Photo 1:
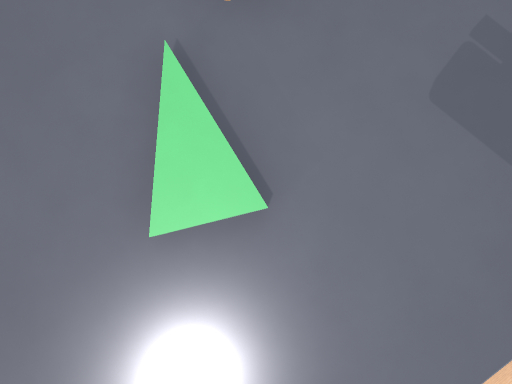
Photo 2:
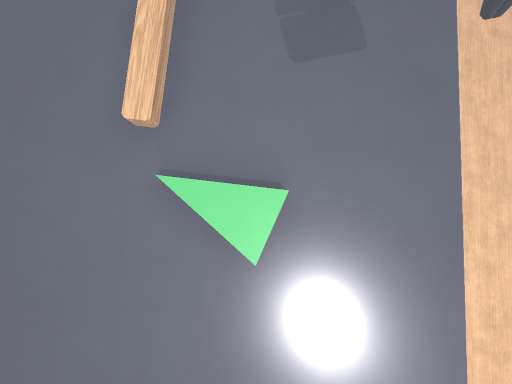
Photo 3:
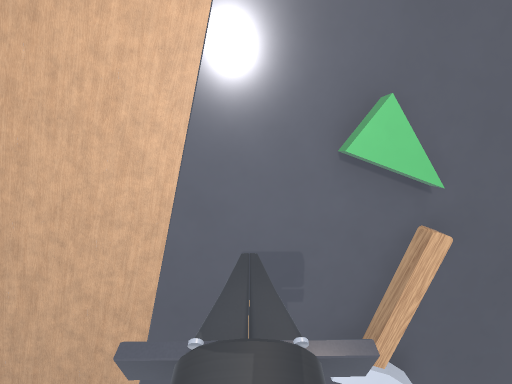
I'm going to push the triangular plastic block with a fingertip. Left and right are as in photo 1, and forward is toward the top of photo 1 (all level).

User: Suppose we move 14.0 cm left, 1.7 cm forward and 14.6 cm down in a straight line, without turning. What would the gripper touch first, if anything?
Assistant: The triangular plastic block
